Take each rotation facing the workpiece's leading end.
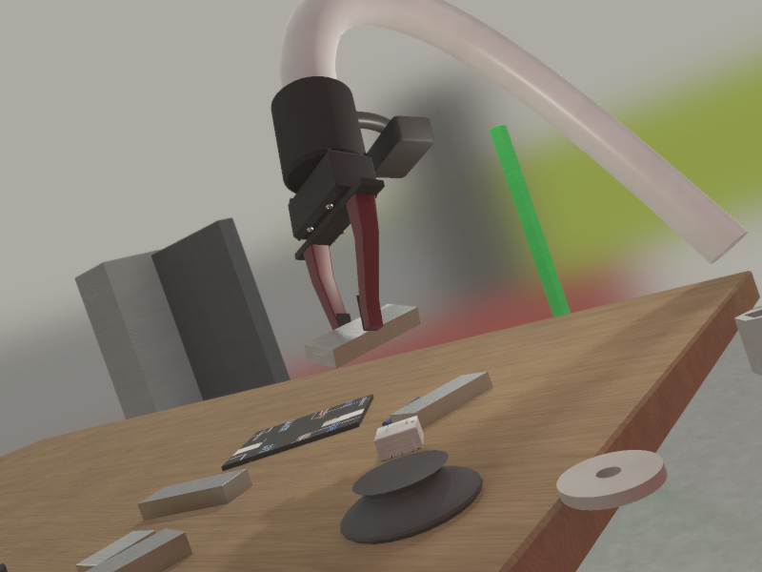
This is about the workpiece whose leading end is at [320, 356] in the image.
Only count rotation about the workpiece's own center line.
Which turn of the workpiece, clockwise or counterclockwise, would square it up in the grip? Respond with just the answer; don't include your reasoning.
counterclockwise
